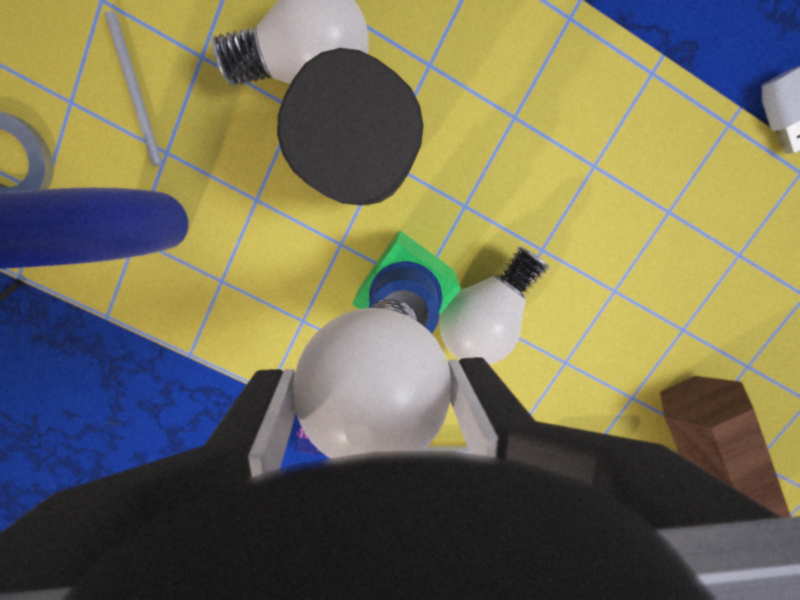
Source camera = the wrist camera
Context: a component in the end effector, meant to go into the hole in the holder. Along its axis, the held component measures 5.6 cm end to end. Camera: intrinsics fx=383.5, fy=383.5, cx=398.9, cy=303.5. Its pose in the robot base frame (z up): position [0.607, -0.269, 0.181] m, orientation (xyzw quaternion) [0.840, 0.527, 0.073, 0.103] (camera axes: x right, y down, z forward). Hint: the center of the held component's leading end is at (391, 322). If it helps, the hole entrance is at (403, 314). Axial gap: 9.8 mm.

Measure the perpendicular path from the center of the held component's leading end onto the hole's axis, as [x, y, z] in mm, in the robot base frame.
[2.4, 2.7, 0.1]
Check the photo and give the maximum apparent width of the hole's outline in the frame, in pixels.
50
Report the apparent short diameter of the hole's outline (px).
47
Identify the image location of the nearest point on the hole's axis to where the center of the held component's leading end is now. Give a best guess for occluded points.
(402, 325)
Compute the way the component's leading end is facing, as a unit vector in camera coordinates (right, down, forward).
[0.09, -0.33, 0.94]
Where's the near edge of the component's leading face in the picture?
(394, 300)
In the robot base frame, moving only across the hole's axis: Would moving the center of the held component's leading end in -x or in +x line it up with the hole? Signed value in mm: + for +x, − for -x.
2
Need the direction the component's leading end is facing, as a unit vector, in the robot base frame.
[-0.04, 0.13, -0.99]
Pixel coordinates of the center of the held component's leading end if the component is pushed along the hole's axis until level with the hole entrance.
(393, 311)
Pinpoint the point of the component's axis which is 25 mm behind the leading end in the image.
(380, 358)
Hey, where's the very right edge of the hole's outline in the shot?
(428, 318)
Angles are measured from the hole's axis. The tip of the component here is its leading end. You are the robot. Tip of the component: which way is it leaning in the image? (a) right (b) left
a
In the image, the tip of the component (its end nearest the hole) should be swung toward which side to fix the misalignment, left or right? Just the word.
left
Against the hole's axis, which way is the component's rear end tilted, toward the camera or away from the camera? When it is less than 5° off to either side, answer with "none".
none
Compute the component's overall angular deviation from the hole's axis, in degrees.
2
